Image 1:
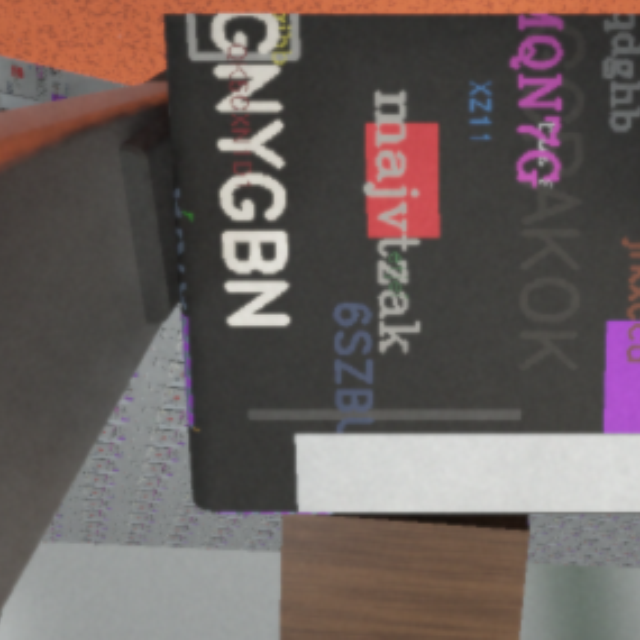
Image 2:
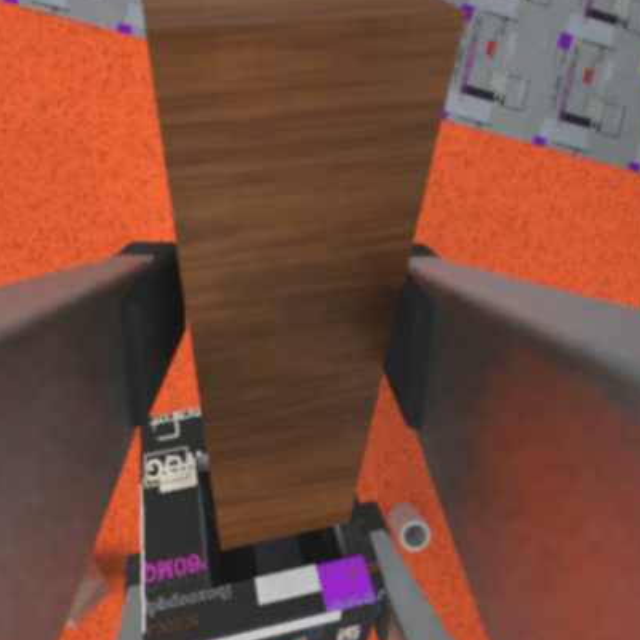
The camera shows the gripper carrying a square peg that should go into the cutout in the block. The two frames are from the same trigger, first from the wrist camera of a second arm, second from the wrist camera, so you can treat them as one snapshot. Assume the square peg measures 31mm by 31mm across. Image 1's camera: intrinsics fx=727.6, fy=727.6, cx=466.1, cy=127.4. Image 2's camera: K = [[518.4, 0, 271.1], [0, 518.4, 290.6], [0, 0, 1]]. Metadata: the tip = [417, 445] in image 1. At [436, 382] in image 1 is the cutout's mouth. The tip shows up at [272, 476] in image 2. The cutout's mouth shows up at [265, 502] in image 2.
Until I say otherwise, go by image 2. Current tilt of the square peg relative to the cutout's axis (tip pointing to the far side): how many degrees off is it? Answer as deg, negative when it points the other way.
-3
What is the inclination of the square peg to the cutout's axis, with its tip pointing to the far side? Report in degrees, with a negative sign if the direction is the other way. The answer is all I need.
-3
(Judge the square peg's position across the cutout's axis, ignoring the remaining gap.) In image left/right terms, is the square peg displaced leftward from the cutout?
No
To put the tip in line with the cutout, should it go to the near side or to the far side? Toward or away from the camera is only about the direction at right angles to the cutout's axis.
Near side
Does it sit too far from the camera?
Yes.
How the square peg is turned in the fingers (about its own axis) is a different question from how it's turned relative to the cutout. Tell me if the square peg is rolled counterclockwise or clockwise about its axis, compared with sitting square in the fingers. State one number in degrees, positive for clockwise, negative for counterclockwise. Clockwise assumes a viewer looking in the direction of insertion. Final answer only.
-13
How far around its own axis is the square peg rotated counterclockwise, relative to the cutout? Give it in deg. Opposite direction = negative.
1
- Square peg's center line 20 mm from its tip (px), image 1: [410, 563]
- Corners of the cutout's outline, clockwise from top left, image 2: [194, 456], [312, 432], [347, 557], [206, 589]
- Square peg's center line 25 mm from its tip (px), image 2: [272, 420]
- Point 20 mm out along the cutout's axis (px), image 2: [260, 468]
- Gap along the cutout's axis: 11 mm
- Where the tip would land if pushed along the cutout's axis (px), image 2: [274, 493]
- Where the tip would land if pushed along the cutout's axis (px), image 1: [416, 376]
